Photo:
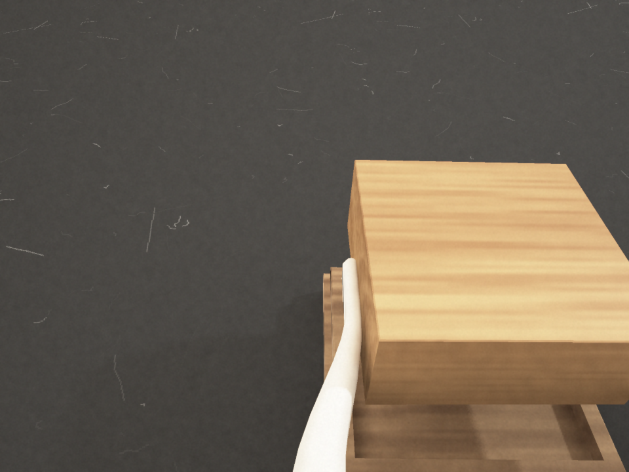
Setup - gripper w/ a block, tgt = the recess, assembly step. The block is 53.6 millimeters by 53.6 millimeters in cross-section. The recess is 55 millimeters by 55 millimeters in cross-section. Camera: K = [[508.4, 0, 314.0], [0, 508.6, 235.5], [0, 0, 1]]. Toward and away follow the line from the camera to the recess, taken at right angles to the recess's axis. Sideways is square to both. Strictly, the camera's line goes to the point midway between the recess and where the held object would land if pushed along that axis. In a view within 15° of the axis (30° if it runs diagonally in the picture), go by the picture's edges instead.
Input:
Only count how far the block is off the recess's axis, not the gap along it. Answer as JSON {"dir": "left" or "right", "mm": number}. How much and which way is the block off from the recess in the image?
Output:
{"dir": "left", "mm": 1.5}

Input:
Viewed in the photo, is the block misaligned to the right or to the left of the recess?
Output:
Left

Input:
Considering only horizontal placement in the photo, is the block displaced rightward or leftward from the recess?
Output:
It's displaced leftward.

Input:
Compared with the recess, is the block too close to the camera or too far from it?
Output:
Too far

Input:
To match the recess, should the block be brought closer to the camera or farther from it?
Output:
Closer

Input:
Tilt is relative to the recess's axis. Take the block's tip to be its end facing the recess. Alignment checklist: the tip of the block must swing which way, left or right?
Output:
right
